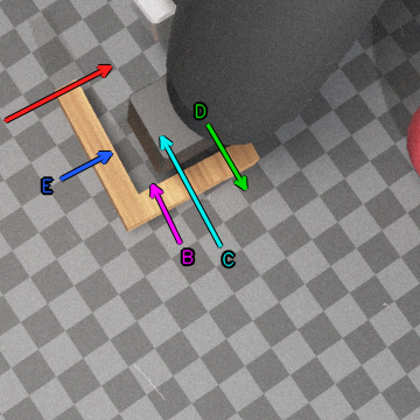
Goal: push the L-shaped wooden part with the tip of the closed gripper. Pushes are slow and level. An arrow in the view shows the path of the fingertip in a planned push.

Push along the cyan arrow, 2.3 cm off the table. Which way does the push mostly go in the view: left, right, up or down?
up

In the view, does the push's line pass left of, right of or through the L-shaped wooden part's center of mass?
Right of it

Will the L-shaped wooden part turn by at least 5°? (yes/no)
yes
